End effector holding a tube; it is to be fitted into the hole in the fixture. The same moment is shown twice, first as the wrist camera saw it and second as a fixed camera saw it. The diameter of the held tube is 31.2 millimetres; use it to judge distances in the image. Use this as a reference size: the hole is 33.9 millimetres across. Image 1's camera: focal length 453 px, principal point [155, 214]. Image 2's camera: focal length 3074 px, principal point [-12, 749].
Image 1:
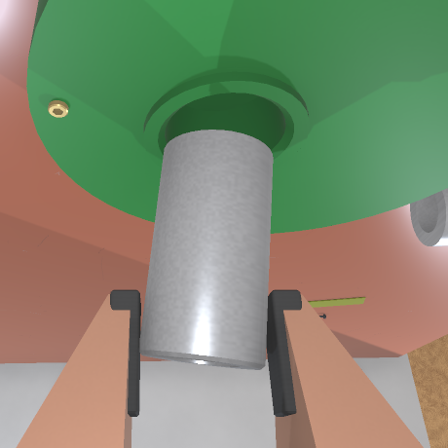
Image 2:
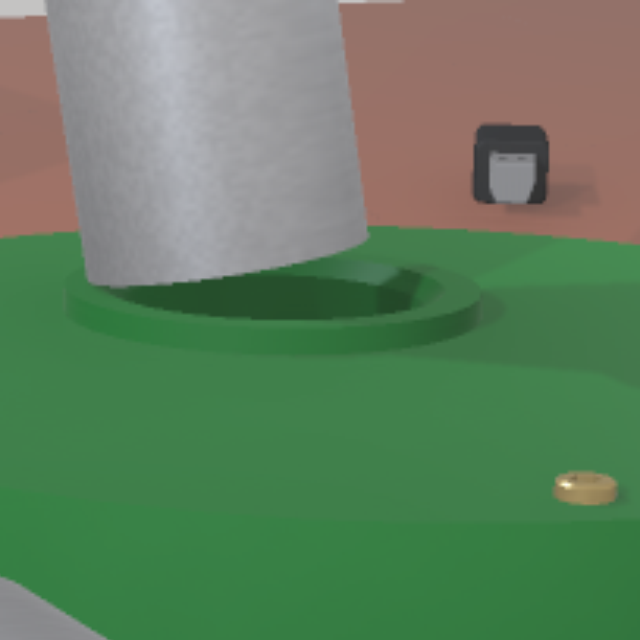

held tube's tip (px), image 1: [217, 157]
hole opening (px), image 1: [224, 139]
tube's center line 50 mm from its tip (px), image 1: [202, 335]
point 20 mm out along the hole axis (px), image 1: [230, 201]
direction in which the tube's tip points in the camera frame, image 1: [0.12, -0.93, 0.33]
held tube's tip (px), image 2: [227, 257]
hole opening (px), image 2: [271, 285]
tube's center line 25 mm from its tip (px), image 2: [194, 28]
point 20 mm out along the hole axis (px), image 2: [278, 101]
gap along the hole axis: 3 mm
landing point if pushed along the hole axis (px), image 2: [226, 284]
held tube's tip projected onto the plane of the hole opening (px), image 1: [216, 149]
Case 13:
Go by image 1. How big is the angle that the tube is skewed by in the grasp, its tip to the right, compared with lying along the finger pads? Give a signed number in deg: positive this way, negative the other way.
7
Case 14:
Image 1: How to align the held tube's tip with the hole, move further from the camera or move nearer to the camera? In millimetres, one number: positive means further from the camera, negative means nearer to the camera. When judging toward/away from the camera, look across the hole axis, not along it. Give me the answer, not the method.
-4
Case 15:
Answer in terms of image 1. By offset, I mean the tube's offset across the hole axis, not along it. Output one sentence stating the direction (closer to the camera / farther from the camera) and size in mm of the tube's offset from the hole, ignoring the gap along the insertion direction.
The tube is 4 mm farther from the camera.
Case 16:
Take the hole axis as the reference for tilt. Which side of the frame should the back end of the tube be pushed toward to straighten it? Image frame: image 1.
Right
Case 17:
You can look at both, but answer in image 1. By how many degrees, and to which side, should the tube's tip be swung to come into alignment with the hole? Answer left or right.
8 degrees, left
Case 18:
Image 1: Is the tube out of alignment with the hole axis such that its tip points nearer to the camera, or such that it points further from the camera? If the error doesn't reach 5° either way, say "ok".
nearer
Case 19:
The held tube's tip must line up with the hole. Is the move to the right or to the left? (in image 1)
right
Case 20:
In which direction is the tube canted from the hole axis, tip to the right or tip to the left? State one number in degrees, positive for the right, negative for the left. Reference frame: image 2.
10
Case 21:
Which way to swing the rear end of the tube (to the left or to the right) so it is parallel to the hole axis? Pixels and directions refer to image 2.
right
